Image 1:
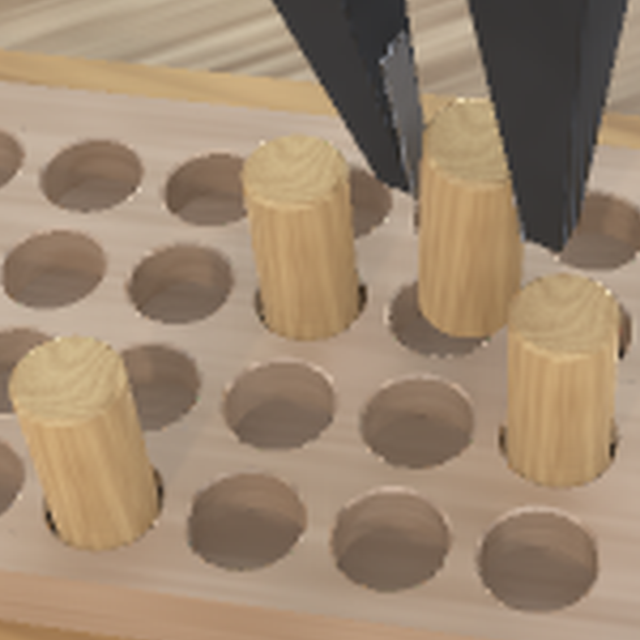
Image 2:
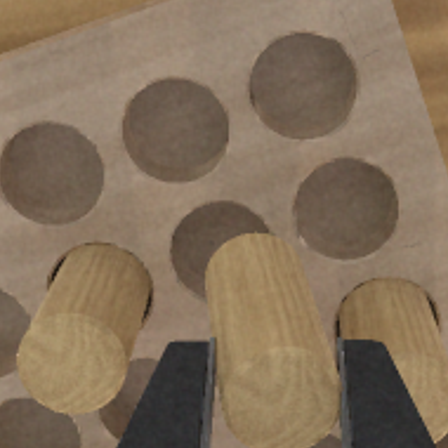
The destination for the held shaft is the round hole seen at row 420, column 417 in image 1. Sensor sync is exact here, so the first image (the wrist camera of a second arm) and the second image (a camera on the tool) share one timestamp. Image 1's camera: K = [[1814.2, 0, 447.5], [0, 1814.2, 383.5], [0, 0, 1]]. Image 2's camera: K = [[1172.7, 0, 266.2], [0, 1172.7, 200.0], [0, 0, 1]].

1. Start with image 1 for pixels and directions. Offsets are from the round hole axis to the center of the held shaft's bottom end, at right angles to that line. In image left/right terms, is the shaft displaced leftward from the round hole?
No
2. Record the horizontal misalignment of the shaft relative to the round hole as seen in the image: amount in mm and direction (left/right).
9.2 mm right
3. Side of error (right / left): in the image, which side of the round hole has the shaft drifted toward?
Right
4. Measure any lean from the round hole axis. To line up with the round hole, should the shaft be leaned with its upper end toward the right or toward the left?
Its upper end should be leaned toward the left.
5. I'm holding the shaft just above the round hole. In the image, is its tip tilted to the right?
No
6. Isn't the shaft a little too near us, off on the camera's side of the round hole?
No
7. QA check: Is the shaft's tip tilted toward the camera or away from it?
The tip is tilted 8° away from the camera.
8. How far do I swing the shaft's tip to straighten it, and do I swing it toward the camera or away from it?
8°, toward the camera
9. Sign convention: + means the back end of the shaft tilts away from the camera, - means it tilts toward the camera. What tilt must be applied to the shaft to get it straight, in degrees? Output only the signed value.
+8
